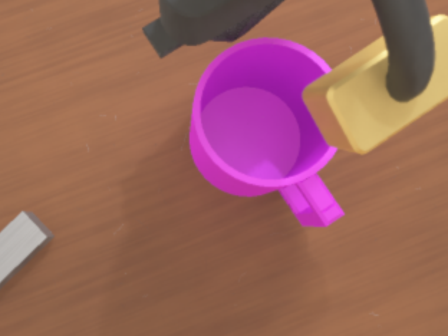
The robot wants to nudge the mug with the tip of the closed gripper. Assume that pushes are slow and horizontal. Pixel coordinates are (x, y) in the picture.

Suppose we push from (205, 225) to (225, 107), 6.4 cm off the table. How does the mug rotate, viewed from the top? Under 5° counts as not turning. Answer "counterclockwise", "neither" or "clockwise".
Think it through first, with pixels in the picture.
In the picture, it goes mostly up.
The center of mass is at (260, 137). Projected to the push's height, it's at (269, 127).
The push's line passes left of the center of mass.
Pushing up, left of the center of mass, turns it clockwise.
Answer: clockwise
